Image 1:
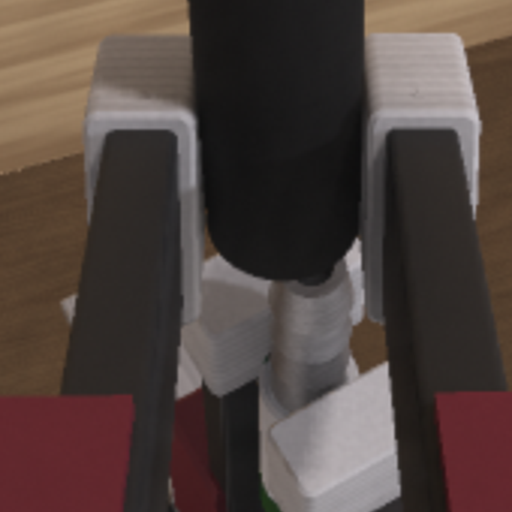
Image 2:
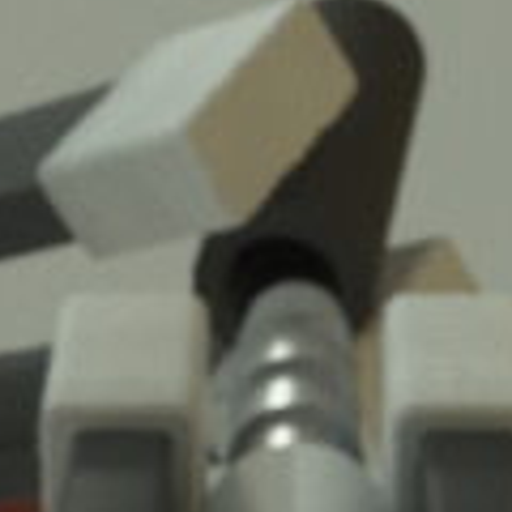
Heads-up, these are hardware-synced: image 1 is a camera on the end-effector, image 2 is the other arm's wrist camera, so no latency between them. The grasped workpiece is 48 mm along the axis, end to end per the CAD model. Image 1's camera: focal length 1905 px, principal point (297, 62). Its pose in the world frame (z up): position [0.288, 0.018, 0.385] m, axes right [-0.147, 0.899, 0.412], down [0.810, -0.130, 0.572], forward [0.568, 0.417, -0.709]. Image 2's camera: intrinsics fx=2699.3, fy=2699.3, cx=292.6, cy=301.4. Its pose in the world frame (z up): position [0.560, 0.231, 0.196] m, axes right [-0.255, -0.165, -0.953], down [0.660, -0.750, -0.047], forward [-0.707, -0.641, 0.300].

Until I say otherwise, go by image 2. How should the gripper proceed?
Tilt the grasped workpiece's tail end 8° left and 3° away from the camera, pivoting on its leading end. Move the grasped workpiece 1.1 mm right and 4.0 mm towards the camera. Then guide it straight on.
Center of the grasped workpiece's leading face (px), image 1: (283, 218)
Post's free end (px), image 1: (311, 266)
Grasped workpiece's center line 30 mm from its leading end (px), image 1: (276, 10)
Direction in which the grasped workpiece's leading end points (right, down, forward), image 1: [0.02, 0.65, 0.76]
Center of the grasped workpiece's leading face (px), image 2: (281, 289)
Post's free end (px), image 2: (295, 328)
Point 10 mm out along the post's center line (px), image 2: (295, 275)
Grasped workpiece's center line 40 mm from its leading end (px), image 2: (339, 97)
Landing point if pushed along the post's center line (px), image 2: (280, 376)
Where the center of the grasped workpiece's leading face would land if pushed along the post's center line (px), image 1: (284, 292)
